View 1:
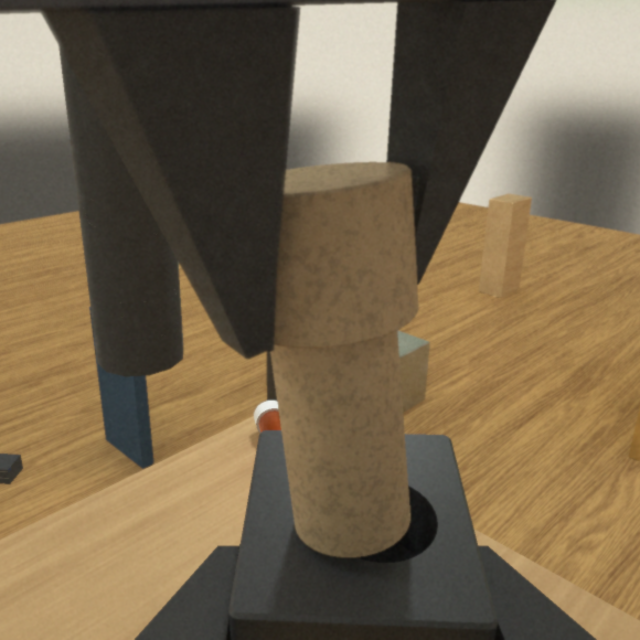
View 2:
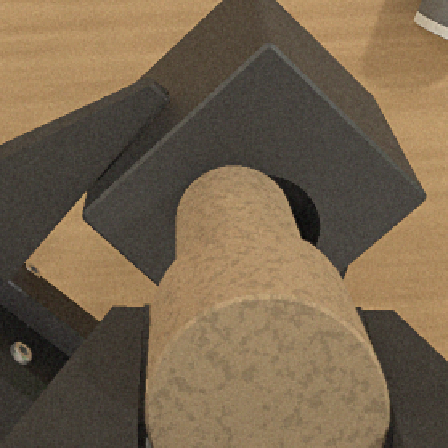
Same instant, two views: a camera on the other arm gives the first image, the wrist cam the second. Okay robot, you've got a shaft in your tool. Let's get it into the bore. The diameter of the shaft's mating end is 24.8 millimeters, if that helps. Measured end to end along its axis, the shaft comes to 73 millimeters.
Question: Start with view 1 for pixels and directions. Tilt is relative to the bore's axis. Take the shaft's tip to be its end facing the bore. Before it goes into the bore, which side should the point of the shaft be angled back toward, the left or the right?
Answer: It should be angled back toward the left.
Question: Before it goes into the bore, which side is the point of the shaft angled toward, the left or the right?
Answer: It's angled toward the right.
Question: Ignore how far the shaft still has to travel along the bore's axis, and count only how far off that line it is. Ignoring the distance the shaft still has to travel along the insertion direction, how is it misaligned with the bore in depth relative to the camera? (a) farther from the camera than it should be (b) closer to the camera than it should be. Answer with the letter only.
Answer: b
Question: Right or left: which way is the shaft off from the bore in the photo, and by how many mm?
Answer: Left, 6 mm
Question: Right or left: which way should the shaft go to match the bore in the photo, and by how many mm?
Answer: Right, 6 mm
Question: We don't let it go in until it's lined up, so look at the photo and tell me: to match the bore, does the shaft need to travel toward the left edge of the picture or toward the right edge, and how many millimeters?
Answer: Toward the right edge, 6 mm
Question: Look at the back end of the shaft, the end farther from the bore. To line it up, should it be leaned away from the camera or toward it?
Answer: Toward it
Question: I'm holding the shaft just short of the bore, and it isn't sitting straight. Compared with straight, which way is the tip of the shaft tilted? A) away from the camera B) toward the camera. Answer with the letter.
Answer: B
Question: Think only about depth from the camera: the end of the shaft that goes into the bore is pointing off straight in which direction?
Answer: Toward the camera
